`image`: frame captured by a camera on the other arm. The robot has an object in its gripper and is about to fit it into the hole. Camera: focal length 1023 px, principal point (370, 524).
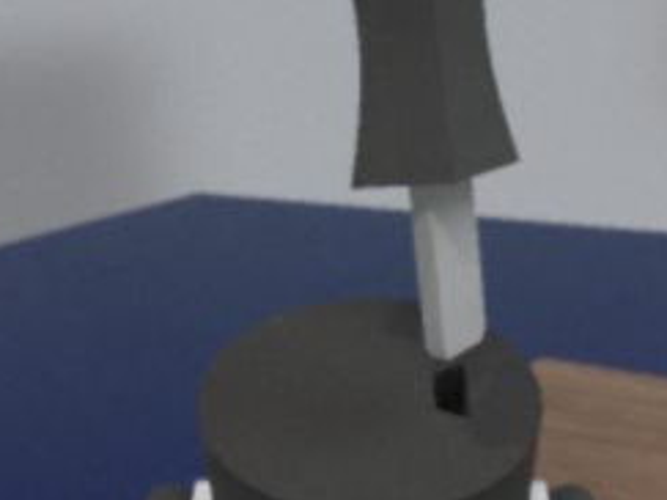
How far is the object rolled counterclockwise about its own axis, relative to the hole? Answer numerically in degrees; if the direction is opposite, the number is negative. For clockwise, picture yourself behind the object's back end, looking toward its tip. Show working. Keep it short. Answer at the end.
Across its tip, its midline runs from (442, 349) to (465, 350)
Matched to the hole, that would run from (440, 351) to (467, 347)
So it's rolled about 32° clockwise
So: -32
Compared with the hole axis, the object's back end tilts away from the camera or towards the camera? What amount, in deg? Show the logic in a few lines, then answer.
If it were straight, the object would be seen about 54° from end-on
It's seen about 75° from end-on
Its back end leans 75 - 54 = 21° away from the camera, so its tip points towards the camera
So: Away, 21 deg
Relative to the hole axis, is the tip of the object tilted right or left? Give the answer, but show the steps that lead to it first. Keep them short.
Tip at (453, 349)
20 mm back along its center line: (429, 96)
If it were straight, that would be at (470, 118)
The difference has a component of 44.0 px left
At about 13.51 px/mm, that's 44.0 / 13.51 = 3.3 mm
Its back end leans asin(3.3 / 20) = 9° that way, so its tip points right
So: Right
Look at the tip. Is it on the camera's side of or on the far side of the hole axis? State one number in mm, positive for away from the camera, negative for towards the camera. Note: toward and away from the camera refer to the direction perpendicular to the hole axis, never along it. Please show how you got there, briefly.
Tip at (453, 349), hole at (450, 389)
Gap along the axis ≈ 6.6 mm
Pushed straight in, it lands at (449, 409)
Its miss has a component of 19.9 px towards the camera
Scale that way ≈ 6.95 px/mm
Offset = 19.9 / 6.95 = 2.9 mm
So: -2.9
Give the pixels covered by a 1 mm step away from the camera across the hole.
6.8
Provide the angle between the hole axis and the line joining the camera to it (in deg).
52 deg
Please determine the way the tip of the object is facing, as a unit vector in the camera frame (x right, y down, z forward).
[0.13, 0.90, 0.41]
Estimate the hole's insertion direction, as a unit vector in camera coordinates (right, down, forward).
[0.00, 0.70, 0.72]
